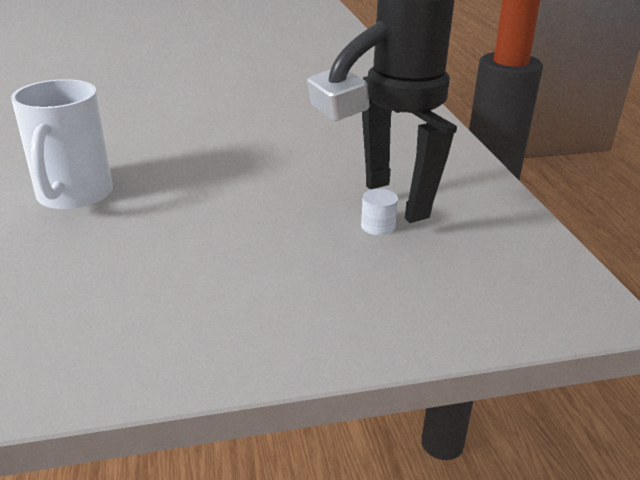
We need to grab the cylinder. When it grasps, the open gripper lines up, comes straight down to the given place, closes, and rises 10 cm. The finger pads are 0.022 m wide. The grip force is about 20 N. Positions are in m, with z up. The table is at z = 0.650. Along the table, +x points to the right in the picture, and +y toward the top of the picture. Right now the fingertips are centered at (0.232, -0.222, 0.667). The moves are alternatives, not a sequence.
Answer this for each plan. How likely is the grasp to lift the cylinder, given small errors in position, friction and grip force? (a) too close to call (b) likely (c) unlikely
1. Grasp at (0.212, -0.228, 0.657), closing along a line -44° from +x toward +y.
b
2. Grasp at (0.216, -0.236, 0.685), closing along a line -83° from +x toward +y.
c
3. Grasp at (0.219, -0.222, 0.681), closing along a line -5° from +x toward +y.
a
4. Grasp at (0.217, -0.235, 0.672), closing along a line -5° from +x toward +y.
b
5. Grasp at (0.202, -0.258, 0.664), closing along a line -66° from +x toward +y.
c
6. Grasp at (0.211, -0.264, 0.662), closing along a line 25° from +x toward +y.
c
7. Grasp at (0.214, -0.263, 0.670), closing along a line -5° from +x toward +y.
c
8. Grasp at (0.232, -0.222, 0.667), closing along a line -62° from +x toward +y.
c
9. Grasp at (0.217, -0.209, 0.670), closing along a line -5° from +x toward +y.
c
